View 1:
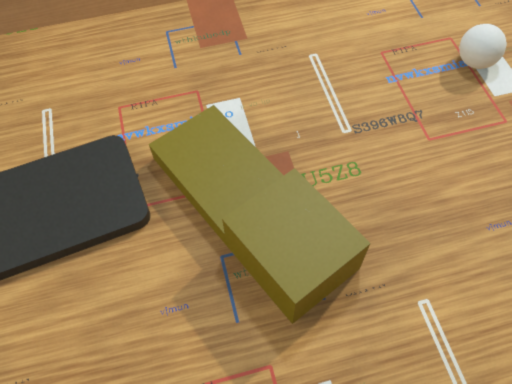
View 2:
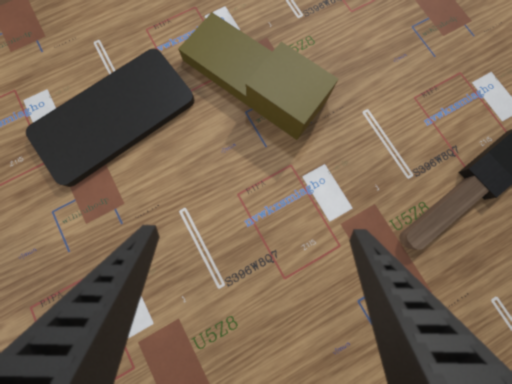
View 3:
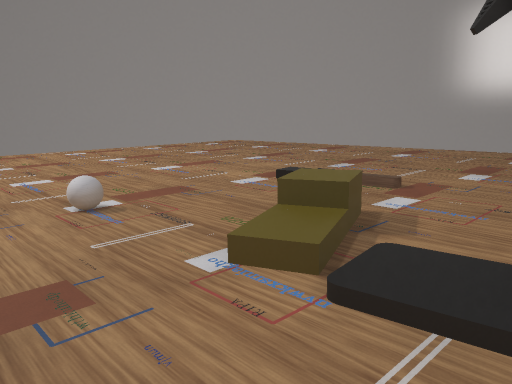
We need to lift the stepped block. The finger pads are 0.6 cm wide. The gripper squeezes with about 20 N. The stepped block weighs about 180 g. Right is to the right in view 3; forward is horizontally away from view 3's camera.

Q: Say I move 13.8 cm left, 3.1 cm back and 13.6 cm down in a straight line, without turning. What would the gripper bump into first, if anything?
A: The stepped block
